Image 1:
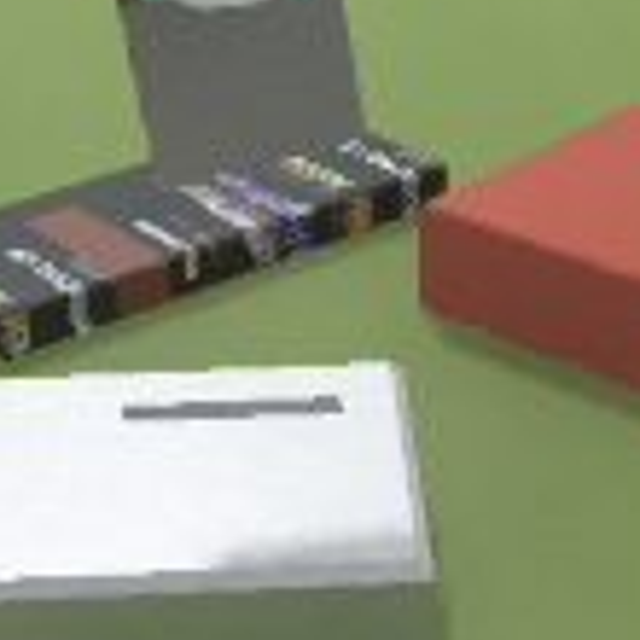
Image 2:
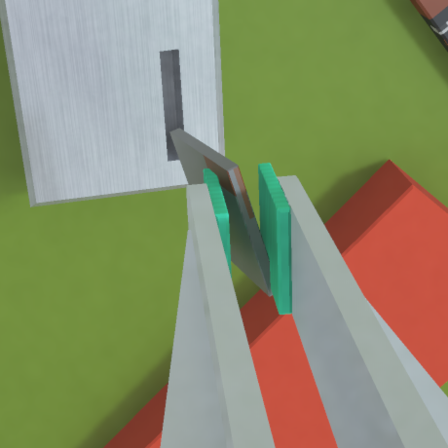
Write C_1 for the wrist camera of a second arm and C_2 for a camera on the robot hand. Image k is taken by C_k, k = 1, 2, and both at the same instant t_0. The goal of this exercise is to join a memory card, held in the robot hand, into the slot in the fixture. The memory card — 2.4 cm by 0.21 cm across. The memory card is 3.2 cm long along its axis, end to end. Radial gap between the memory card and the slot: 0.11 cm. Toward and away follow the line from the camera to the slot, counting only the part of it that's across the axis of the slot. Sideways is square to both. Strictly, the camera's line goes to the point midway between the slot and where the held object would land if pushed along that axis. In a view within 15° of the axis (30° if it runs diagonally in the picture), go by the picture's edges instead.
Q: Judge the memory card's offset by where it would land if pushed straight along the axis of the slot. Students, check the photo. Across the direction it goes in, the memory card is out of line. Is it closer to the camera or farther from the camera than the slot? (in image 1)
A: Closer

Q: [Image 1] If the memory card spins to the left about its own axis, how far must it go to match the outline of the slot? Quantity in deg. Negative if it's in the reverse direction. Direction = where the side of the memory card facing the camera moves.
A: 13.8

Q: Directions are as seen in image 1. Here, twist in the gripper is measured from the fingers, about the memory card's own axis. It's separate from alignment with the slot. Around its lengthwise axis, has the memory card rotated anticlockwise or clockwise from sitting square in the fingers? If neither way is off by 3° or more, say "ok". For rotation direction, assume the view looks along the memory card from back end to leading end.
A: anticlockwise
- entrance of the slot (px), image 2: (173, 106)
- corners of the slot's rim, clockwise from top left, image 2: (159, 51), (178, 48), (186, 159), (167, 161)
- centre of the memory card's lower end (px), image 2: (194, 185)
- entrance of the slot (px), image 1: (231, 409)
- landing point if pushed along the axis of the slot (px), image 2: (171, 128)
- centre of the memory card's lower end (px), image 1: (263, 163)
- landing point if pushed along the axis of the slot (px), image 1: (274, 410)

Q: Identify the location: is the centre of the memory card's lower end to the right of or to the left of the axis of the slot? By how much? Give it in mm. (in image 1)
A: 5.0 mm right

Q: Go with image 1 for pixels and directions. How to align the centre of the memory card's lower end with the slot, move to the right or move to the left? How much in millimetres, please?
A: 5.0 mm left
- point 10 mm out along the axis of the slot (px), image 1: (227, 334)
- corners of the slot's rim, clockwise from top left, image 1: (122, 405), (341, 395), (342, 413), (120, 423)

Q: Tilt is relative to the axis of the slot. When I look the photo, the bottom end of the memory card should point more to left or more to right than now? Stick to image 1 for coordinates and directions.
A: left

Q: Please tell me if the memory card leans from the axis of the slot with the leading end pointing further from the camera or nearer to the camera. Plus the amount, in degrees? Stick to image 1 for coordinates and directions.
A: 9.6° nearer
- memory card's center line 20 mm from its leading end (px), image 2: (229, 212)
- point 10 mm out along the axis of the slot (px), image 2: (179, 122)
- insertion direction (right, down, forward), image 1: [0.02, 0.86, 0.52]

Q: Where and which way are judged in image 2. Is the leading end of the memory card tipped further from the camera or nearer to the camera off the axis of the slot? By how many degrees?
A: 5.6° further

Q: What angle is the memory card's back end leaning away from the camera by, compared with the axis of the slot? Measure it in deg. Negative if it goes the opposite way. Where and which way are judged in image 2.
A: -5.6
